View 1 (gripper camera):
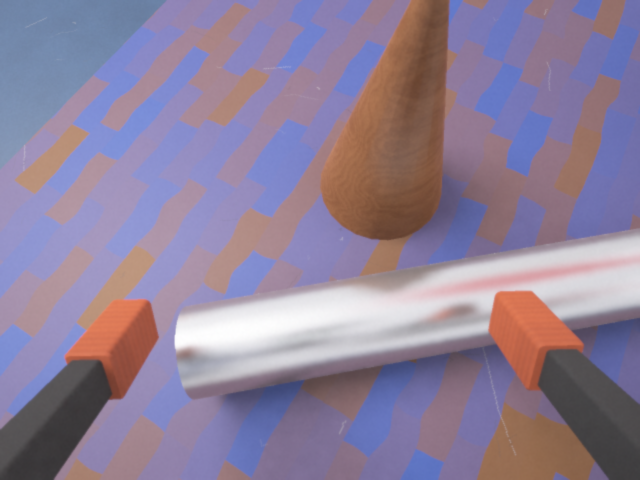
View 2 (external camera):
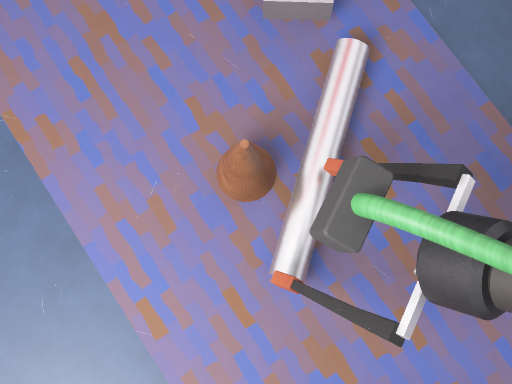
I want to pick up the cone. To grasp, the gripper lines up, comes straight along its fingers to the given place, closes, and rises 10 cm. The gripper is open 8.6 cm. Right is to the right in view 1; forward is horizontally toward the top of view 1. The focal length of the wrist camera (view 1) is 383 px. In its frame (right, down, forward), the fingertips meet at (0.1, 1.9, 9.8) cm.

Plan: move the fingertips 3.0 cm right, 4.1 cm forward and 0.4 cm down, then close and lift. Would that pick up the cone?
No
